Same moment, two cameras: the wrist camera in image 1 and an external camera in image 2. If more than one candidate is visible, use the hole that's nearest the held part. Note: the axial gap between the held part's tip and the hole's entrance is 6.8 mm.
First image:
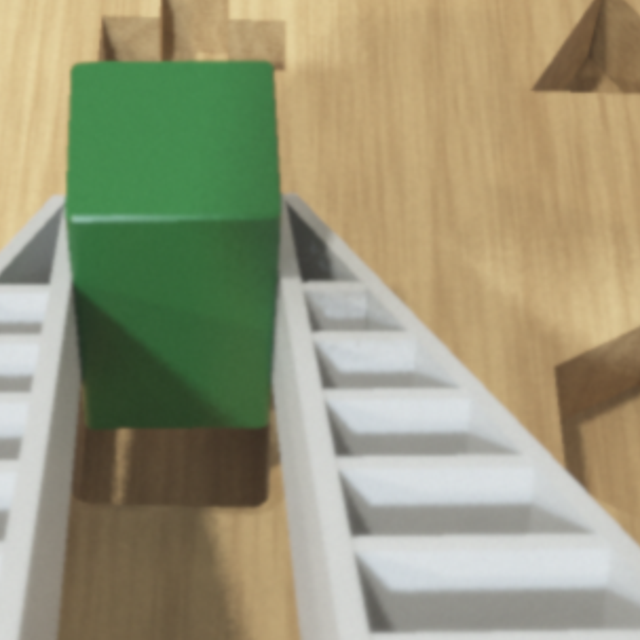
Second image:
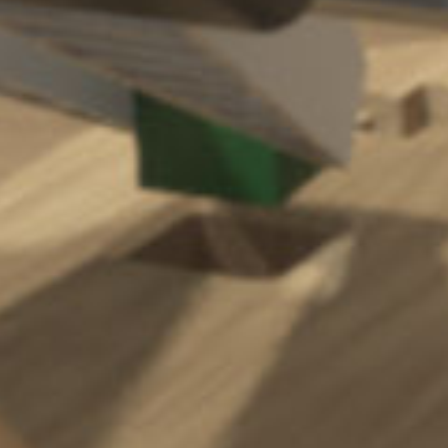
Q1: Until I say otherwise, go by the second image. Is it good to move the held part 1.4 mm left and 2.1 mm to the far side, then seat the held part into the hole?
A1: Not yet. That move goes the wrong way. Turn the held part 3 degrees clockwise, as seen from its top. Shift the held part 1.4 mm left and 2.1 mm to the near side. Then push it straight in.
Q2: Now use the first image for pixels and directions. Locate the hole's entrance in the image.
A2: (173, 411)
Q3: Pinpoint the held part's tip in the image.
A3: (177, 352)
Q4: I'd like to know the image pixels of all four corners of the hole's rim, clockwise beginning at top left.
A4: (83, 328), (272, 334), (270, 500), (67, 494)
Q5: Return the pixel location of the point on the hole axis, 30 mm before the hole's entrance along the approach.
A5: (171, 226)
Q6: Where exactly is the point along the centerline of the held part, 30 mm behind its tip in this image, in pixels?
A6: (173, 157)
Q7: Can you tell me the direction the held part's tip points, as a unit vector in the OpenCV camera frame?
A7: [-0.01, 0.62, 0.79]
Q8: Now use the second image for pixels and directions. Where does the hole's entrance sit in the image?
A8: (228, 236)
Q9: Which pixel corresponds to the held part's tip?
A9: (239, 174)
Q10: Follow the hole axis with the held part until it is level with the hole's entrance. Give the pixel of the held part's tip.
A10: (240, 229)
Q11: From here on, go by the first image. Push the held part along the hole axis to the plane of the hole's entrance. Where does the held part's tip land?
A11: (177, 391)
